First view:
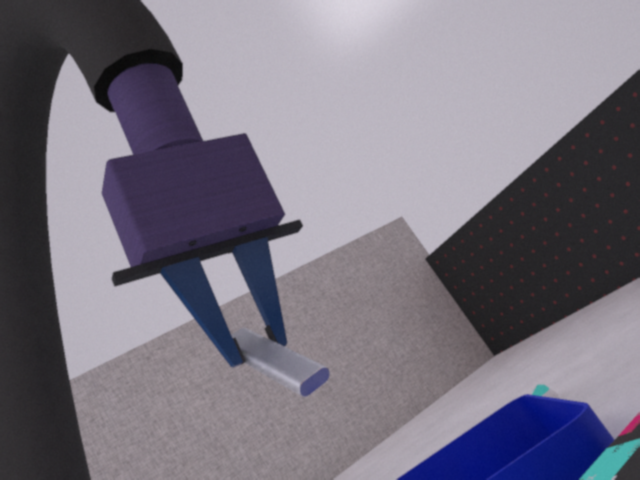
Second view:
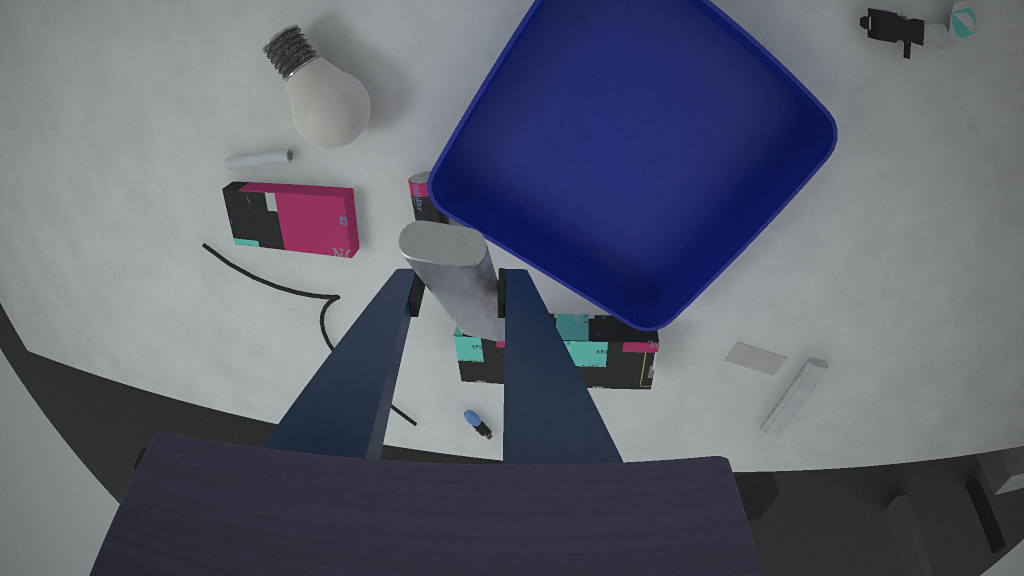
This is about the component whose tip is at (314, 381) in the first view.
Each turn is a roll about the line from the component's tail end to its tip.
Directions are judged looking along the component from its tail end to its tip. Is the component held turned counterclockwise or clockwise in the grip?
Clockwise
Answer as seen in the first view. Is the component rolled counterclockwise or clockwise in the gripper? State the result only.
Counterclockwise
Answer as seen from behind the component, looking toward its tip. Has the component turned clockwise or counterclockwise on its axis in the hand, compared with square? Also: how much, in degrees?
Clockwise, 12°
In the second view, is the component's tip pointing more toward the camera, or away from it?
Away
